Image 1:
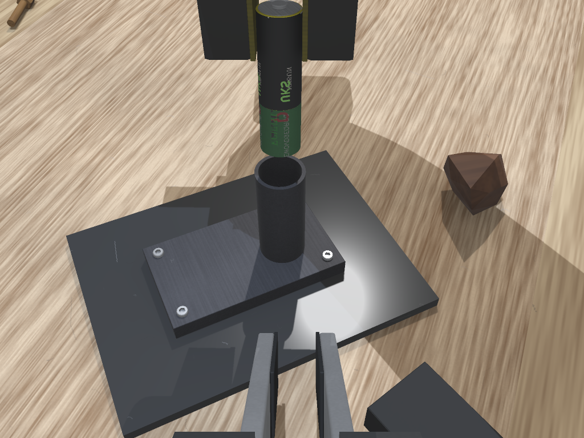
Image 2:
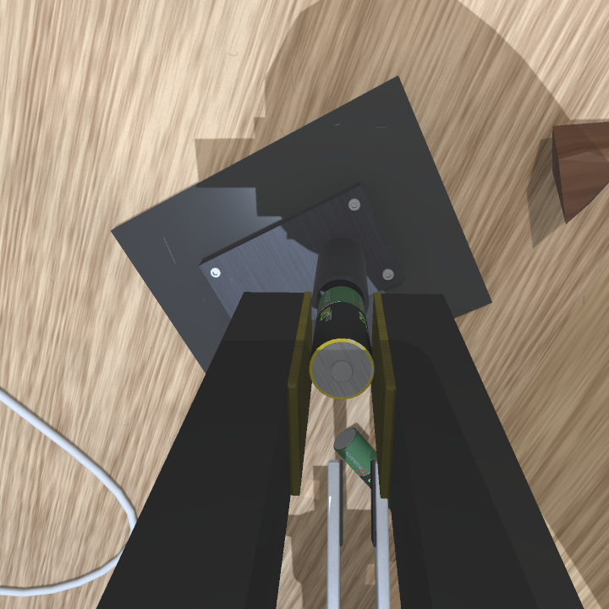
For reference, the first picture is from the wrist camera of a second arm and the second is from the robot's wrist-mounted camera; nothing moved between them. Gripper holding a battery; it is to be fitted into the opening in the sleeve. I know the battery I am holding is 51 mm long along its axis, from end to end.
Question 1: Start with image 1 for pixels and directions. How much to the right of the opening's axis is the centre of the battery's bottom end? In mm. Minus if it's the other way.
+0.4
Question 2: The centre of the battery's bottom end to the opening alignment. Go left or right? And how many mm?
left, 0.4 mm
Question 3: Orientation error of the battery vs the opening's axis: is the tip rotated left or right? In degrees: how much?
left, 1°
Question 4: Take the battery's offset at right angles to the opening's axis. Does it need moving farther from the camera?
No.
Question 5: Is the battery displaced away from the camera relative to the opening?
Yes
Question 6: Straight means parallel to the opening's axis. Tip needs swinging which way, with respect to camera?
Away from the camera.
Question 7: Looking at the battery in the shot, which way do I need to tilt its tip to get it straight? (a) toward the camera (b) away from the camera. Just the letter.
b
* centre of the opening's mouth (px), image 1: (280, 171)
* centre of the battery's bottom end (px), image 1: (280, 146)
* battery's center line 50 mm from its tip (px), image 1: (279, 7)
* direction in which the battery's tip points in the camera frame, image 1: [0.00, 0.76, 0.65]
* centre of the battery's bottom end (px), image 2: (341, 308)
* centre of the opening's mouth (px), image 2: (340, 302)
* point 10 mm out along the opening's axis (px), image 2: (340, 315)
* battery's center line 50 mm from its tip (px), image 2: (341, 370)
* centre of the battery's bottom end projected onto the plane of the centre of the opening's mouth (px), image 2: (341, 296)
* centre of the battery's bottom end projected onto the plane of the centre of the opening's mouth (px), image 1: (281, 167)
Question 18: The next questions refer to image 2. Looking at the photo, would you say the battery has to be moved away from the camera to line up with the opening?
Yes
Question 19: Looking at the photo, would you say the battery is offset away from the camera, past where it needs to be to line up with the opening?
No
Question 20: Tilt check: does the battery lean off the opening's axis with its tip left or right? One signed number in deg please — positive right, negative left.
0
